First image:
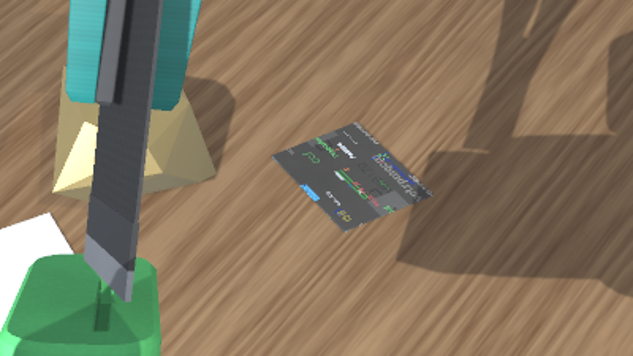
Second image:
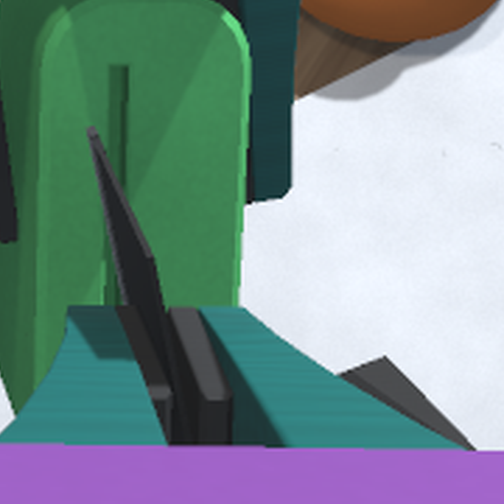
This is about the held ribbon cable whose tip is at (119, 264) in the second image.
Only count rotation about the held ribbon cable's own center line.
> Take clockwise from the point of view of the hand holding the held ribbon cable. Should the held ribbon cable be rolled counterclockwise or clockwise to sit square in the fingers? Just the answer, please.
clockwise
